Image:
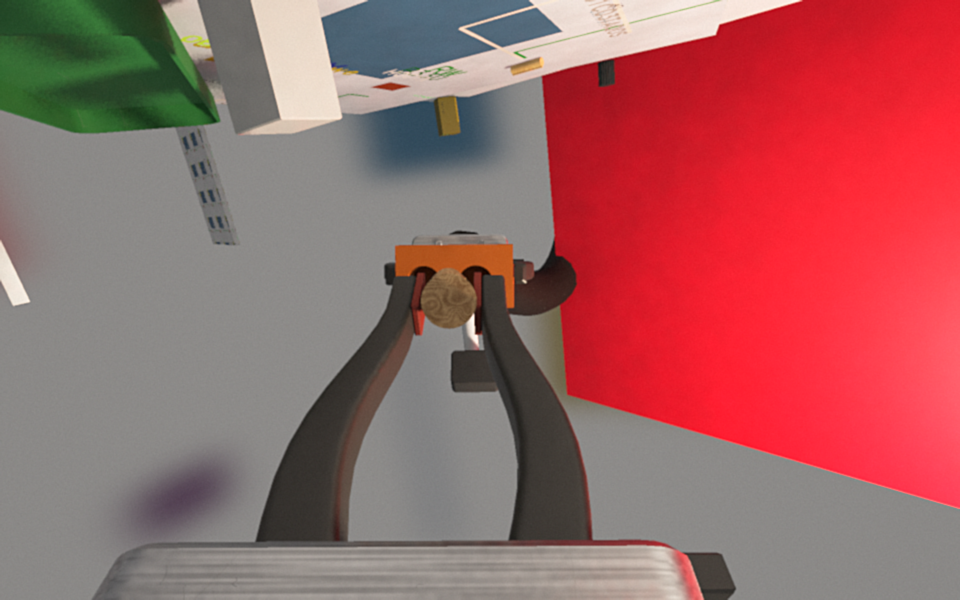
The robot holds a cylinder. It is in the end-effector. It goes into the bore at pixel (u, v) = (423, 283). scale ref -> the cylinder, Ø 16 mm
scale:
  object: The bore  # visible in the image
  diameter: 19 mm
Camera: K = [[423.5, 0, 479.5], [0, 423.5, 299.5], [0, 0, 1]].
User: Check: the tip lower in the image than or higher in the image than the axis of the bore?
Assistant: higher
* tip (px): (448,284)

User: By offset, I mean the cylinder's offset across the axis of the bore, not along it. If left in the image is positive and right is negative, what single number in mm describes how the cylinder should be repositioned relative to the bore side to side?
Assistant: +14.9 mm
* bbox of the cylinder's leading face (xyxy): [432, 267, 464, 300]

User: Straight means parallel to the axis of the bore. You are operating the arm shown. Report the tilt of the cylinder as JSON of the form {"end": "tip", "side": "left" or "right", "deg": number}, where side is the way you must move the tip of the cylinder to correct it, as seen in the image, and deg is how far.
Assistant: {"end": "tip", "side": "right", "deg": 3}
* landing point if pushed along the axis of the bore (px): (450,281)
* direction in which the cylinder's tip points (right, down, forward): [-0.07, -0.09, 0.99]
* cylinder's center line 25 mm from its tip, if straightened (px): (445,287)
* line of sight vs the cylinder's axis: 3 degrees

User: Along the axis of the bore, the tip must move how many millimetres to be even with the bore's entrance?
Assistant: Unclear from nearly end-on: about 12 to 37 mm. A side view would help.
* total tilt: 3 degrees
